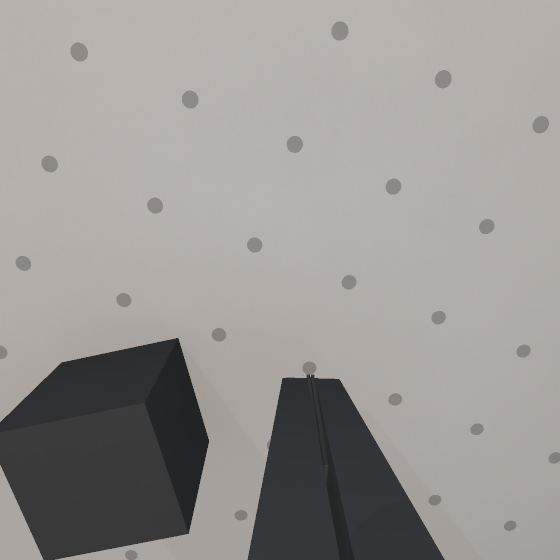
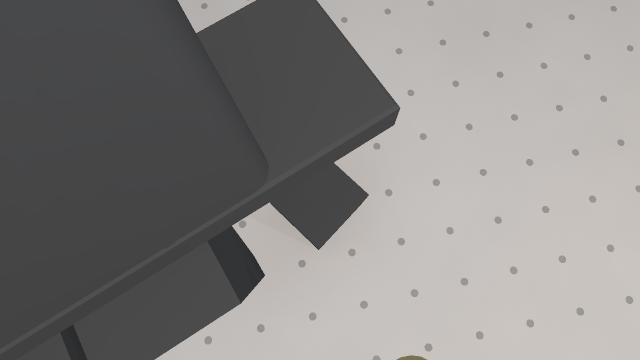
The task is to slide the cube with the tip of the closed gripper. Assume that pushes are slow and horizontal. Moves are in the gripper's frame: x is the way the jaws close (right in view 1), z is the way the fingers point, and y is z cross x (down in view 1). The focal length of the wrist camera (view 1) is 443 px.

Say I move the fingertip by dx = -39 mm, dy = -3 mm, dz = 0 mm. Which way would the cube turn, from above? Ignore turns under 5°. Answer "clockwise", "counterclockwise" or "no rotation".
counterclockwise
